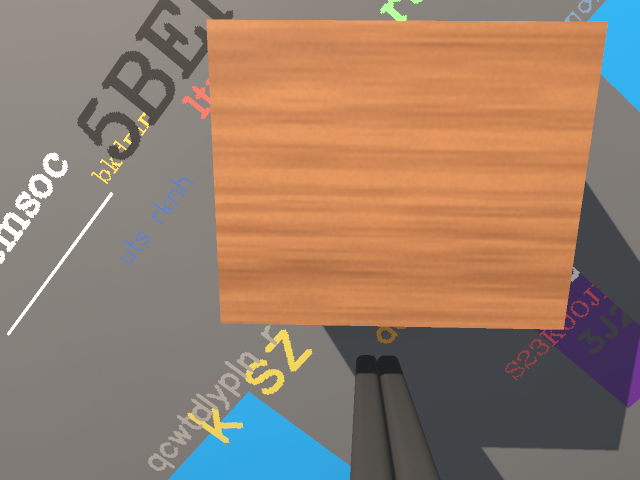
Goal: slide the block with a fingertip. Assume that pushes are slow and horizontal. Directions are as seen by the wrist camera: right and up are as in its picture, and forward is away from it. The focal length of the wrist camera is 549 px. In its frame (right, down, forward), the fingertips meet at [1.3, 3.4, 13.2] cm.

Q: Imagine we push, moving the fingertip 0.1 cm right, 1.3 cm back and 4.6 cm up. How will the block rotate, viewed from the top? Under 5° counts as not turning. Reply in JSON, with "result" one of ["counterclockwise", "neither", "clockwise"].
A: {"result": "neither"}

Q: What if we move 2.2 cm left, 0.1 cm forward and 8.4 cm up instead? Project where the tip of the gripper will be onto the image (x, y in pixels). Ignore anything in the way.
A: [282, 31]

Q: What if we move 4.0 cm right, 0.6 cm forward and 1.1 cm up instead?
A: [531, 330]

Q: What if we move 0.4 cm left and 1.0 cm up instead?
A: [359, 339]
